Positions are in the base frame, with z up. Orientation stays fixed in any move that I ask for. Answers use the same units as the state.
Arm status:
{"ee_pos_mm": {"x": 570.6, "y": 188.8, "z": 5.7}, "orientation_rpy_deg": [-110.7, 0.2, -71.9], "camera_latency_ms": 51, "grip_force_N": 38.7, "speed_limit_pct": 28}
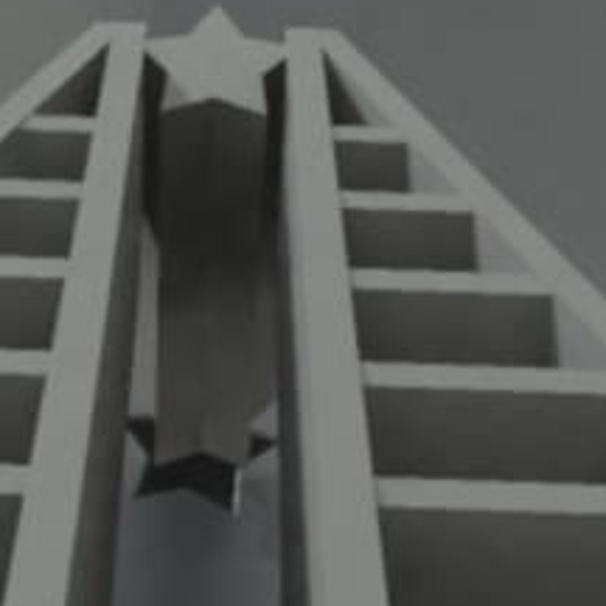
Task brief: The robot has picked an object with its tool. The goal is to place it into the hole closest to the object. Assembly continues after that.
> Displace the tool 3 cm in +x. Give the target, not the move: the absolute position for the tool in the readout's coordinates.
{"x": 600.6, "y": 188.8, "z": 5.7}
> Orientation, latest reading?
[-110.7, 0.2, -71.9]
